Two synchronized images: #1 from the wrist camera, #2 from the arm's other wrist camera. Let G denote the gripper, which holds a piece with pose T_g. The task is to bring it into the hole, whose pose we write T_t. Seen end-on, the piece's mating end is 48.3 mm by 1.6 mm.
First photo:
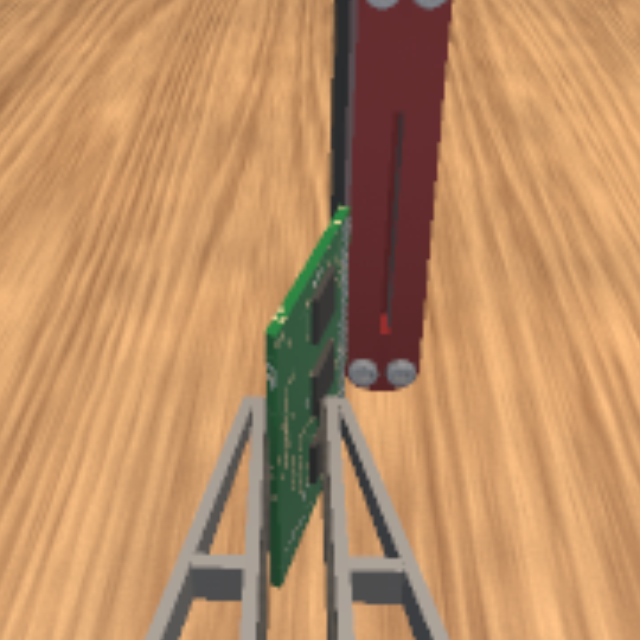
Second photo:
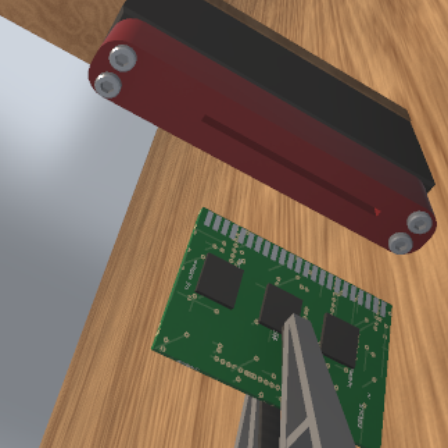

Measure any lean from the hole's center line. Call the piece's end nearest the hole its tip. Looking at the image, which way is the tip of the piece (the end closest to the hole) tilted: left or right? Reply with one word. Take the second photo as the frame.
right

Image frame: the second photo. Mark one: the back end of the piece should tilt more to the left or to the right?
right

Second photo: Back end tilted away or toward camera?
away

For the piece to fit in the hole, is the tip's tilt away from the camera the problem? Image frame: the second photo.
No

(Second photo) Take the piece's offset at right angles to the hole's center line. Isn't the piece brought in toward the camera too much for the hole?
No
